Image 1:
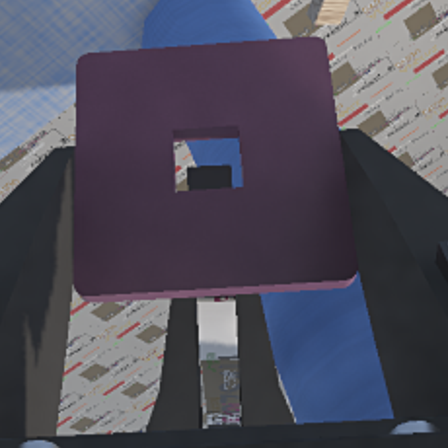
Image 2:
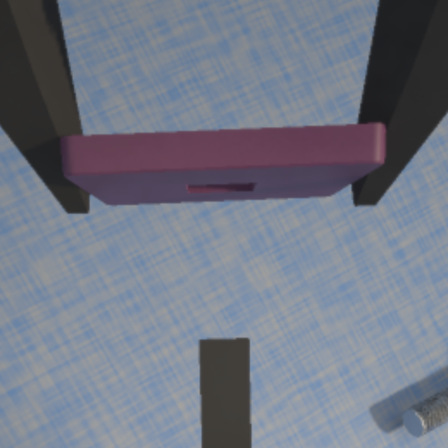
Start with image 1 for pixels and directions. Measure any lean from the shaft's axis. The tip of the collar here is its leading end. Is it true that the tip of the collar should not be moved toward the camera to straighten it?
No
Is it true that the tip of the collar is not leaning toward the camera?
Yes
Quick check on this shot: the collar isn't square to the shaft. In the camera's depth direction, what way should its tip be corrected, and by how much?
Toward the camera, 11°
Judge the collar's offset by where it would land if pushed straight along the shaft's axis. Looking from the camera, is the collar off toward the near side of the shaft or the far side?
Near side
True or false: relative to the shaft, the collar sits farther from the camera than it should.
False
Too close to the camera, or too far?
Too close.
